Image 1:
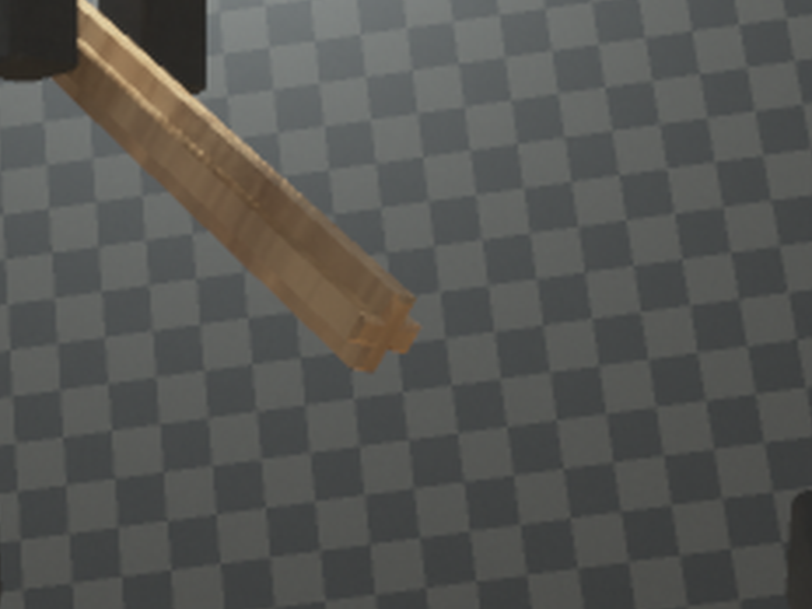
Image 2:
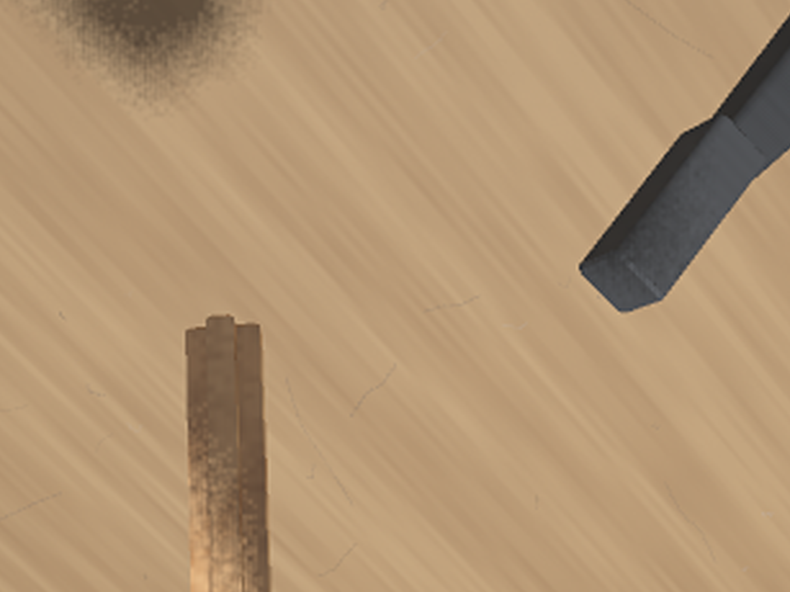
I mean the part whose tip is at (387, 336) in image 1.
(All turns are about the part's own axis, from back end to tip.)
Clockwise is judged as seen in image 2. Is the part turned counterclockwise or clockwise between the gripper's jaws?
counterclockwise

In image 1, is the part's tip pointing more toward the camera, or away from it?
toward

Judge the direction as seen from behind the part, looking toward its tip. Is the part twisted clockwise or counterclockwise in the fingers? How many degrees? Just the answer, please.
counterclockwise, 6.8°

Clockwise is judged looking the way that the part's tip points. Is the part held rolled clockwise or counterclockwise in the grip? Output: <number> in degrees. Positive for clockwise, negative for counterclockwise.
-6.8

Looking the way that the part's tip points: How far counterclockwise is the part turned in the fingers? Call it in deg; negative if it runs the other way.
6.8
